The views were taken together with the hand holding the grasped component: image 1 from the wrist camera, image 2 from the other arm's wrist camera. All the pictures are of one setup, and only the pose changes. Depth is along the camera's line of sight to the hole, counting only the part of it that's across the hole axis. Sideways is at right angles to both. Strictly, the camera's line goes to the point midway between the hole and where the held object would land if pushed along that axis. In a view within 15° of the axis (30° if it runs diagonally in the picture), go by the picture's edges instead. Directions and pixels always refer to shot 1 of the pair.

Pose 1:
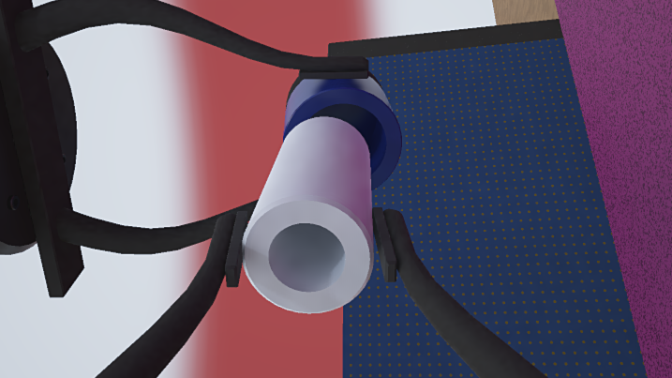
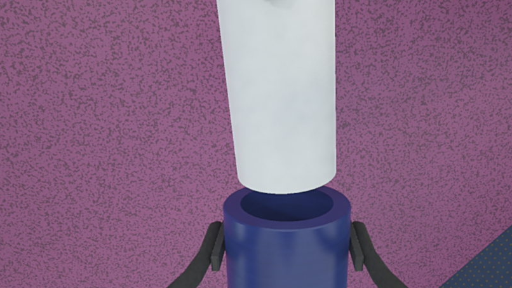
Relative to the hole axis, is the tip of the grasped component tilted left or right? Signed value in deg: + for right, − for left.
5
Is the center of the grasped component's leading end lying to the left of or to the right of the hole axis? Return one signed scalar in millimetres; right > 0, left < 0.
-6
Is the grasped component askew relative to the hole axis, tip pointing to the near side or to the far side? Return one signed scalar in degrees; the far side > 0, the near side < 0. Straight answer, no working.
4

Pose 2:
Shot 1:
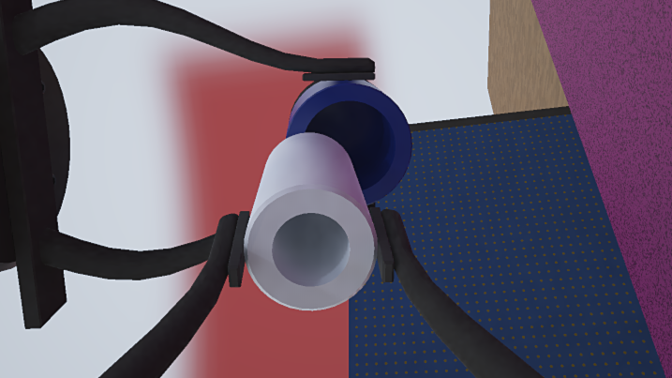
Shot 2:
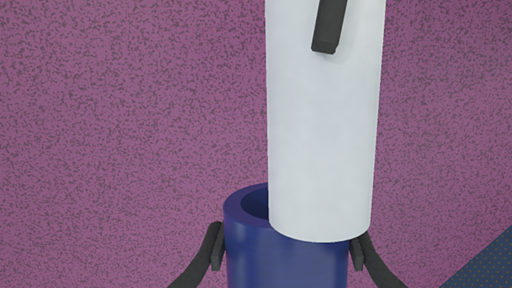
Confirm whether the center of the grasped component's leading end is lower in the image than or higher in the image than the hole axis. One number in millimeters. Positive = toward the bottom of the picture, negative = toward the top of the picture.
9
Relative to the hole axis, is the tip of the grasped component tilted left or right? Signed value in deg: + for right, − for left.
0
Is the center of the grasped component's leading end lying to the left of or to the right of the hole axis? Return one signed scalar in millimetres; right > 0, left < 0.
-12
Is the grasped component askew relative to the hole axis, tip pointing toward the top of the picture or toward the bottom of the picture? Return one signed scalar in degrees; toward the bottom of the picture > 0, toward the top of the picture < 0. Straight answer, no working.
0

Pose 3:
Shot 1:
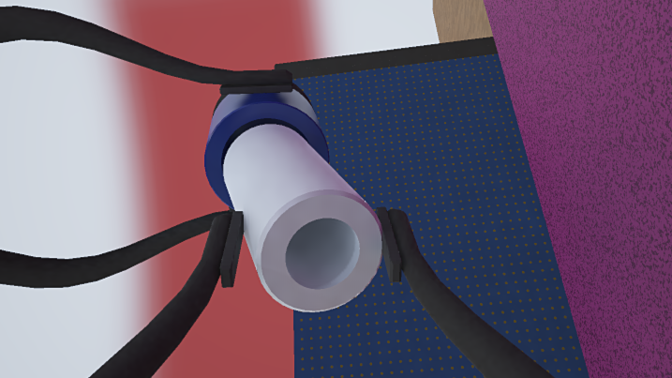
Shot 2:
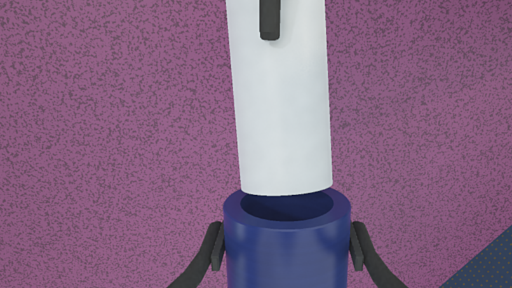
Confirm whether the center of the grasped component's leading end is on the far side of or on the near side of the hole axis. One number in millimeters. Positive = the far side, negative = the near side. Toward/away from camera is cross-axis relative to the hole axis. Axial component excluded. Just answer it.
0
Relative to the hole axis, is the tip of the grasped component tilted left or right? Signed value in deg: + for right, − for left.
-9
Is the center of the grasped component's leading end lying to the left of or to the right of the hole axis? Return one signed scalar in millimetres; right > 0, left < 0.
0
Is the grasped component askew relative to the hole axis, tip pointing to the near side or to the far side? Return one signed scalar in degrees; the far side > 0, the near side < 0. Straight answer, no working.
3

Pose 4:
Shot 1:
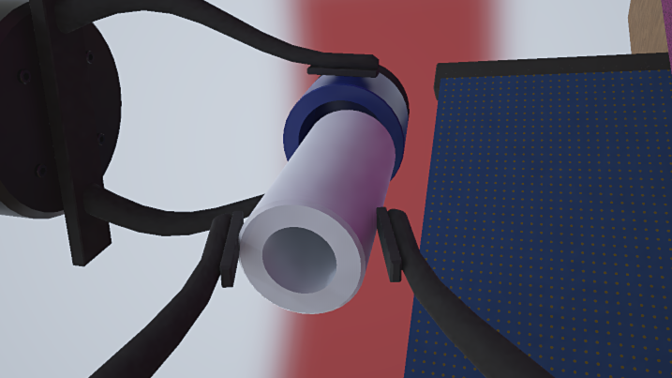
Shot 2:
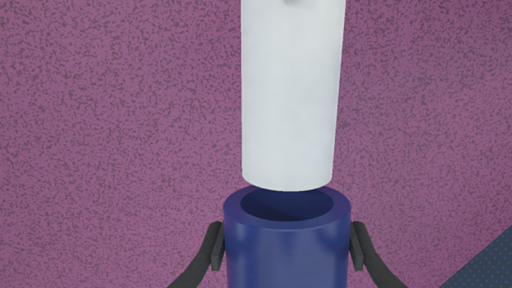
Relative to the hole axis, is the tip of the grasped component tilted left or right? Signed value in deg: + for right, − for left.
1
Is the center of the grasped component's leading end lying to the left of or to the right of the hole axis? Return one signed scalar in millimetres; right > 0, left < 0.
3
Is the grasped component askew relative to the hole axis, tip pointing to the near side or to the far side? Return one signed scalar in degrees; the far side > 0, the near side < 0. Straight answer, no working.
-3
